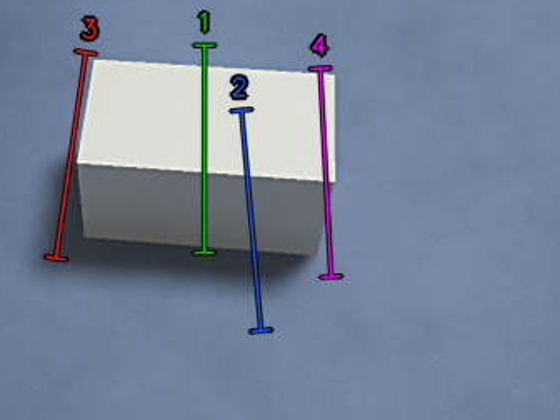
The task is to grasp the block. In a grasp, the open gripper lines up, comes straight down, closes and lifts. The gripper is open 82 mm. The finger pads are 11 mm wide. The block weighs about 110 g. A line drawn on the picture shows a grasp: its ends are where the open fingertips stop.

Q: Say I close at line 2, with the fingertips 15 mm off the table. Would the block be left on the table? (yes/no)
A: no
